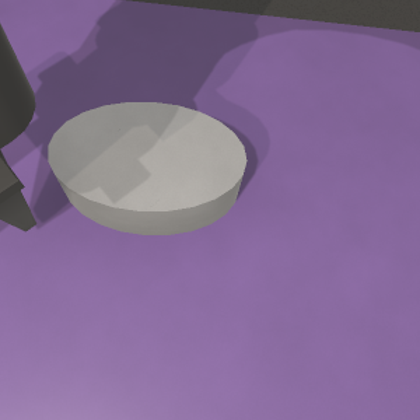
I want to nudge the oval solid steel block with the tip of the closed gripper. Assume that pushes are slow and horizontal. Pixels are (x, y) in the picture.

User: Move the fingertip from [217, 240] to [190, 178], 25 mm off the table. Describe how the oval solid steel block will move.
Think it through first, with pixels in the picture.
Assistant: In the picture, it goes mostly up.
The center of mass is at [148, 169].
The push's line passes right of the center of mass.
Pushing up, right of the center of mass, turns it counterclockwise.
Answer: It slides, and turns counterclockwise by about 20° (seen from above).
